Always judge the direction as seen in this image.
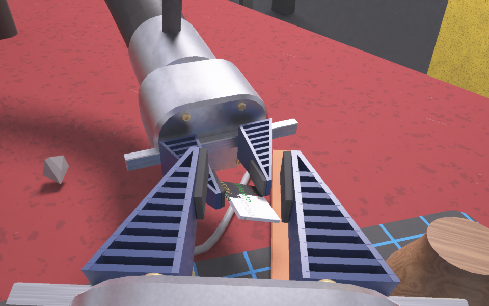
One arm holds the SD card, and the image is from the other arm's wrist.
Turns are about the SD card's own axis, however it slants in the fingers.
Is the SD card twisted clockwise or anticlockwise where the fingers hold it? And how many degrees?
25° clockwise

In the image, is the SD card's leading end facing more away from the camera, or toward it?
toward

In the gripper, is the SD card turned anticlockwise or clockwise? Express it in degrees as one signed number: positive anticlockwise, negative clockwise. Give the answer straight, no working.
-25
